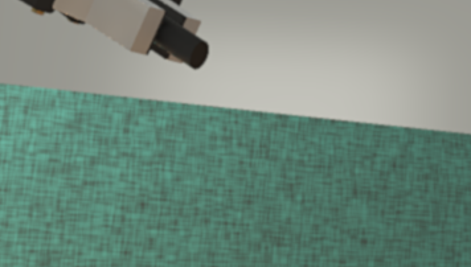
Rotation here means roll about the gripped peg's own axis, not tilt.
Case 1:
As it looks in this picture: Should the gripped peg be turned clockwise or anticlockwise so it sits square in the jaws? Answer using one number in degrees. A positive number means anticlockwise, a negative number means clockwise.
-8
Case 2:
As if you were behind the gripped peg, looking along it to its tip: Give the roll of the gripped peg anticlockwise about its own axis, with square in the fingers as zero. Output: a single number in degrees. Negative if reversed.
-8
